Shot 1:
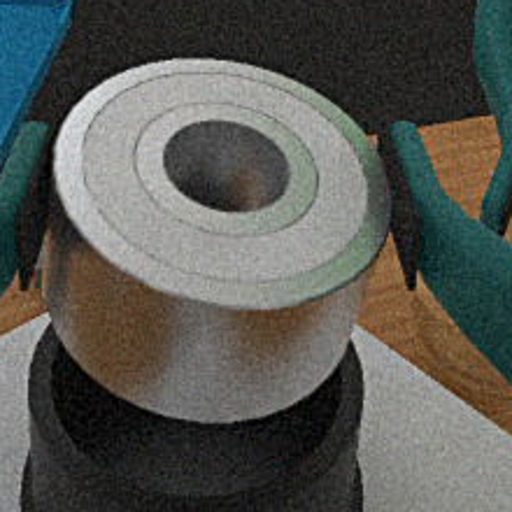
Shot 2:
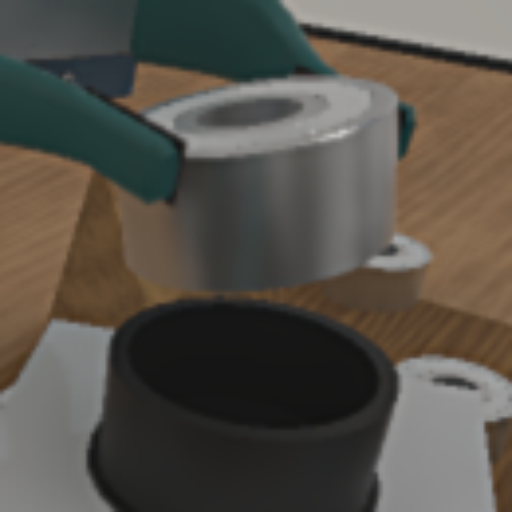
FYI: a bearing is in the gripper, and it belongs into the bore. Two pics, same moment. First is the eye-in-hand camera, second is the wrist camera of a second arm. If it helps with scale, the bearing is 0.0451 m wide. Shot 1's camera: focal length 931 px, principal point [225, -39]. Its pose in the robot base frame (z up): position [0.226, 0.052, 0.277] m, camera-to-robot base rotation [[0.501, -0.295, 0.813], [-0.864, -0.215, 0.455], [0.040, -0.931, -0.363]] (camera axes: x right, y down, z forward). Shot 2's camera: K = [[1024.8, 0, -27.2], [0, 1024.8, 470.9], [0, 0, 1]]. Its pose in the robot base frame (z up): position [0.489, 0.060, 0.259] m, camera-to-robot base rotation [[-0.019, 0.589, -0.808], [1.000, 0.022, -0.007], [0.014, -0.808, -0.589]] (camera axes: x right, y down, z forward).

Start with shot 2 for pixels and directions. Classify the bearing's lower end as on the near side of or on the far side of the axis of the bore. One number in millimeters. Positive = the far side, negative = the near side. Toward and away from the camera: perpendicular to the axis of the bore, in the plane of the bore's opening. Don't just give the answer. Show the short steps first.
Shot 2: lower end at [254, 240], bore at [250, 360]
Shot 1: lower end at [201, 274], bore at [197, 366]
Let g be the gap along the axis, d the offset away from shot 2's camera, and s the offset to the right in shot 2
s ≈ -3.3 mm
In shot 2 it looks 20.5 mm out along the axis: 0.88 g + 0.48 d = 20.5
In shot 1 it looks 12.2 mm out along the axis: 0.71 g - 0.49 d + 0.51 s = 12.2
Solving: g = 21.6 mm, d = 3.0 mm
Answer: +3.0
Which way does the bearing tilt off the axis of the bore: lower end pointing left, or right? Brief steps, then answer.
Lower end at [254, 240]
20 mm back along its center line: [249, 123]
If it were straight, that would be at [276, 124]
The difference has a component of 26.9 px left
At about 6.28 px/mm, that's 26.9 / 6.28 = 4.3 mm
Its upper end leans asin(4.3 / 20) = 12° that way, so its lower end points right
Answer: right
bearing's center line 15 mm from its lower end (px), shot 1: [218, 200]
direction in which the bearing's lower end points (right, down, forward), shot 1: [-0.17, 0.84, 0.51]
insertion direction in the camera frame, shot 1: [-0.04, 0.93, 0.36]
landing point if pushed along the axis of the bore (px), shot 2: [234, 349]
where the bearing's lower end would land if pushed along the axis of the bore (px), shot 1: [196, 389]
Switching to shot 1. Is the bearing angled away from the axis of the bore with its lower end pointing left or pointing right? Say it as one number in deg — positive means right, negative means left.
-7
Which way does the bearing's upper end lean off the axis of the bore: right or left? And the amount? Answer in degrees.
right, 7 degrees
